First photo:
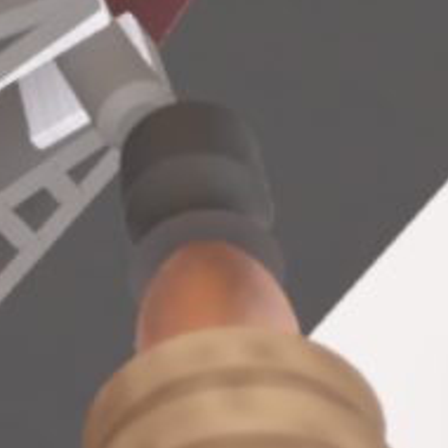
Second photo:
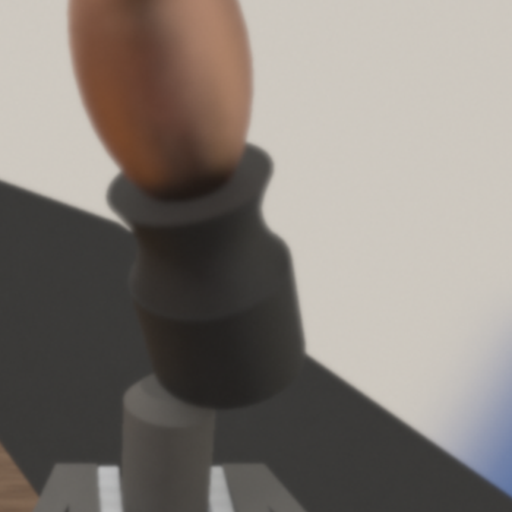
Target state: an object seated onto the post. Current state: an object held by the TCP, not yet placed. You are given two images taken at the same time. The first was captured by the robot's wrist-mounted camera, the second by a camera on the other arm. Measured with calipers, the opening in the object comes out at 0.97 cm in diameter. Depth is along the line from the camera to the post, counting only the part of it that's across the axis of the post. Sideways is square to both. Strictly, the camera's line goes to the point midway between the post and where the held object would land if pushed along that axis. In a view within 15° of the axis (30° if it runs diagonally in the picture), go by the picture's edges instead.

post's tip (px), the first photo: (141, 124)
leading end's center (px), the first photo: (188, 160)
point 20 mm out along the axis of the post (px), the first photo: (217, 237)
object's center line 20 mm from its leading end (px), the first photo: (205, 266)
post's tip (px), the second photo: (169, 386)
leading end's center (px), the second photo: (227, 354)
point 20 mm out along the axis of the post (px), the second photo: (178, 199)
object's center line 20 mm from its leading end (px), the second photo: (190, 191)
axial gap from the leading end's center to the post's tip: 2.8 mm
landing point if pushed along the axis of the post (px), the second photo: (225, 378)
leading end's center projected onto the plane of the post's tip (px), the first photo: (178, 146)

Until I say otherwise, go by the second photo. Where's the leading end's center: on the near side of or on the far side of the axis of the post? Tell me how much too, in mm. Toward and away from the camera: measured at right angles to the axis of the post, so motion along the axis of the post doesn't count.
2.9 mm to the far side

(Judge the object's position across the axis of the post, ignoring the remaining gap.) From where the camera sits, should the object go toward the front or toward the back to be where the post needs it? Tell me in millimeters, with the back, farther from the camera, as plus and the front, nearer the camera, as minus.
-2.9 mm

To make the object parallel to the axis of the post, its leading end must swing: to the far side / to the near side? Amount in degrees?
16 degrees to the near side

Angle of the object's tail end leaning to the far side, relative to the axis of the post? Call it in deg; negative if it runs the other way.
-16

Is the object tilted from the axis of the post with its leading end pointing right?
yes

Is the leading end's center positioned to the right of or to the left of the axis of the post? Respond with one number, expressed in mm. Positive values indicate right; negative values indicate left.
5.6

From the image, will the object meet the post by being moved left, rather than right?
Yes

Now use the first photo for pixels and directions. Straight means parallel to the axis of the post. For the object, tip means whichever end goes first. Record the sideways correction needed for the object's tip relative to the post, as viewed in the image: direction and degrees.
Left, 14°

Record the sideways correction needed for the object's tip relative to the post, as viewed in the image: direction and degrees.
Left, 14°

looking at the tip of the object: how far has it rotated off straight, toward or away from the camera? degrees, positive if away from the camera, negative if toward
+16°
